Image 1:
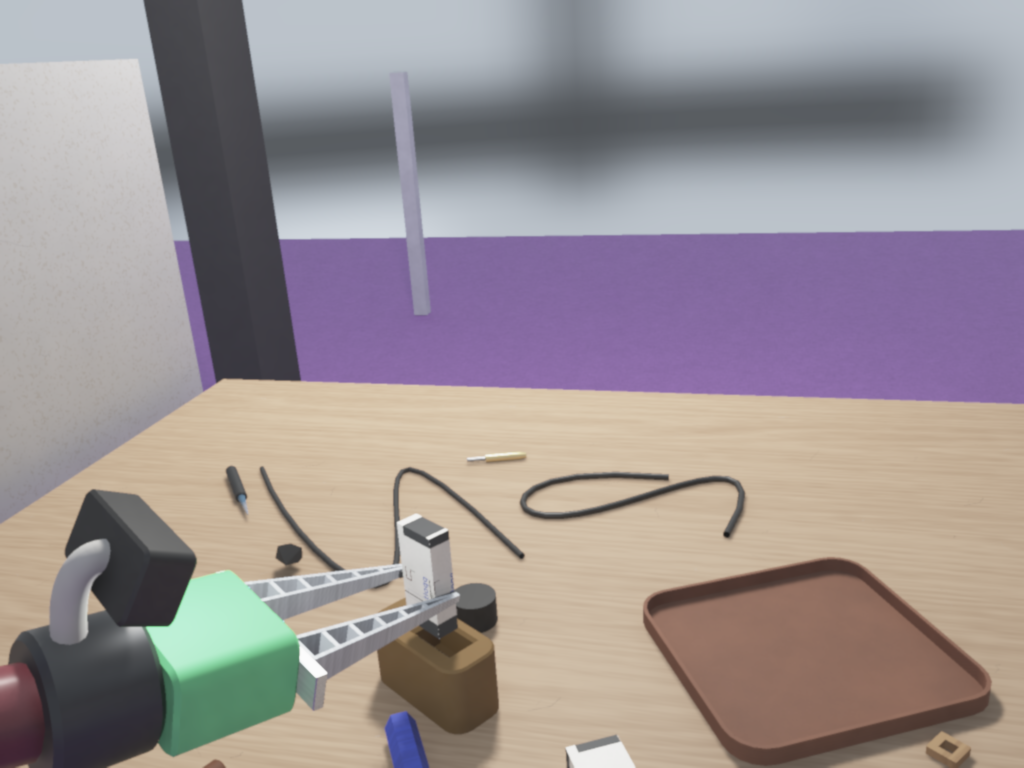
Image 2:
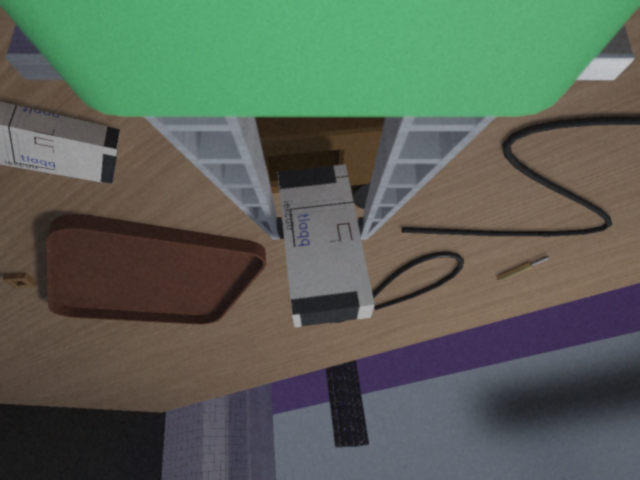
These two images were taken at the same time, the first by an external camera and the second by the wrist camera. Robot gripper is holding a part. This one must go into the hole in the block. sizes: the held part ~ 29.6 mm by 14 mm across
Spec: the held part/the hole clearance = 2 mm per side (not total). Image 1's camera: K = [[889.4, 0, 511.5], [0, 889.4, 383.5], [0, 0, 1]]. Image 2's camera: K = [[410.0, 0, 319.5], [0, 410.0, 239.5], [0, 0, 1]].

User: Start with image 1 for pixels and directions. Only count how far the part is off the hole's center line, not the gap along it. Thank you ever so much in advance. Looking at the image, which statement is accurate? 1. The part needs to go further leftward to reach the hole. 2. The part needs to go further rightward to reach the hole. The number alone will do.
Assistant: 2
